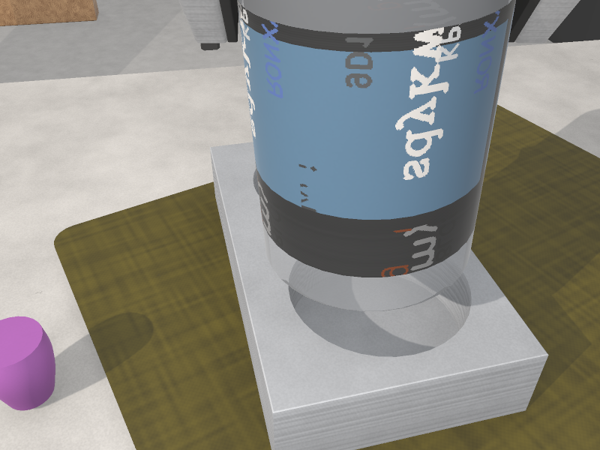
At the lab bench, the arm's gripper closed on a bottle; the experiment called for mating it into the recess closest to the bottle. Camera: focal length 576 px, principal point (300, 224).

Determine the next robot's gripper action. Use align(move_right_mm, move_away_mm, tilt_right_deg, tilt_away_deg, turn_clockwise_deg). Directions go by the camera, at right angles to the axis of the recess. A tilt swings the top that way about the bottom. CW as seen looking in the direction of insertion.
align(6.0, 10.8, 3, 1, 0)
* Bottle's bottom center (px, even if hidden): (365, 241)
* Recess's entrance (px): (378, 284)
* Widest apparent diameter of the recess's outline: 184 px
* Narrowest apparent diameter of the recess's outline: 126 px
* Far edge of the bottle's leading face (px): (372, 187)
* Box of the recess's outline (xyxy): [288, 228, 471, 356]
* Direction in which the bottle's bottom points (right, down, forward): [0.05, 0.78, 0.62]
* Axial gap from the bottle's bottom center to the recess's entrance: 29.1 mm
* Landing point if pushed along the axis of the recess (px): (360, 303)
